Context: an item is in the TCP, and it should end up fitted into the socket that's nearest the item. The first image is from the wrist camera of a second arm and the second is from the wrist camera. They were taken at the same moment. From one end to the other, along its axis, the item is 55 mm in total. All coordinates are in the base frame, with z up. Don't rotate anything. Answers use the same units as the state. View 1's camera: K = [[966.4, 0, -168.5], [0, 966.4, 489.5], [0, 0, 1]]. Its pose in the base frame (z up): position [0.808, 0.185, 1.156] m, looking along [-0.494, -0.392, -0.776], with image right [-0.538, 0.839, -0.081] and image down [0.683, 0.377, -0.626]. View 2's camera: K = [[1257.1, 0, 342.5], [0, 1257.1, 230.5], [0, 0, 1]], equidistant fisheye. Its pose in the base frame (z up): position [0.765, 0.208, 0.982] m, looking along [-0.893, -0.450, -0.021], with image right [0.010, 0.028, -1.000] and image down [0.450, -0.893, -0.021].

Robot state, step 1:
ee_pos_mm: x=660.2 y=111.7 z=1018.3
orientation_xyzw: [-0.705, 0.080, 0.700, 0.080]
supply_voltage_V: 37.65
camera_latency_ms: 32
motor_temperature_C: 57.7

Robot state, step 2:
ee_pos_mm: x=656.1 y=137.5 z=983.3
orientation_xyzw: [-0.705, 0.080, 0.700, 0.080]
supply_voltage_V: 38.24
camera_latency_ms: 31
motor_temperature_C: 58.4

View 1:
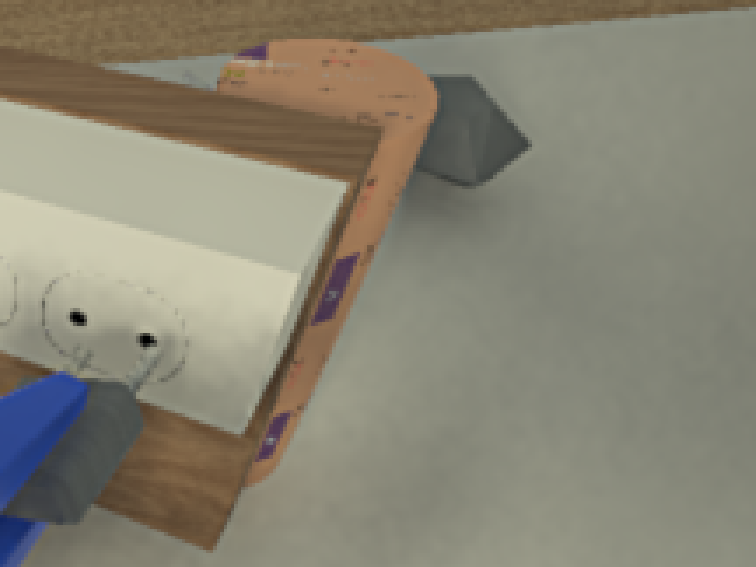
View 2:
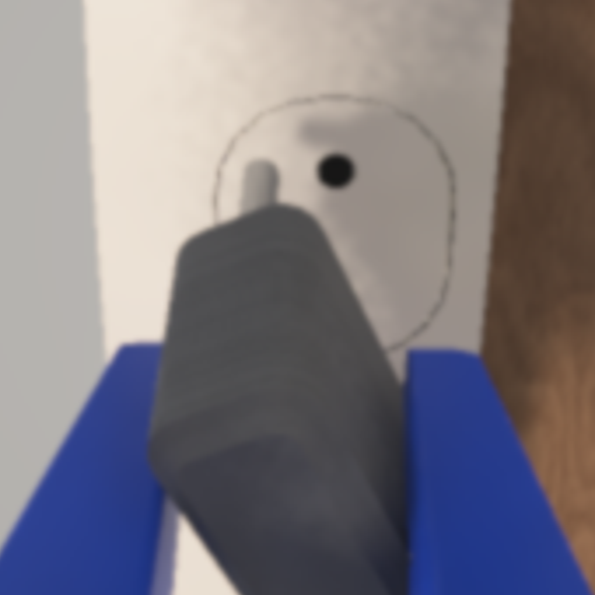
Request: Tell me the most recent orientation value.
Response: [-0.705, 0.080, 0.700, 0.080]
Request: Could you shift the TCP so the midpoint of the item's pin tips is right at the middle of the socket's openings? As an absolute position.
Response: x=644.0 y=131.3 z=978.1
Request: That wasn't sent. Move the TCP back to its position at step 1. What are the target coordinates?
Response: x=660.2 y=111.7 z=1018.3
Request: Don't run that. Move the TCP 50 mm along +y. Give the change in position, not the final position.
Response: x=0.0 y=50.0 z=0.0
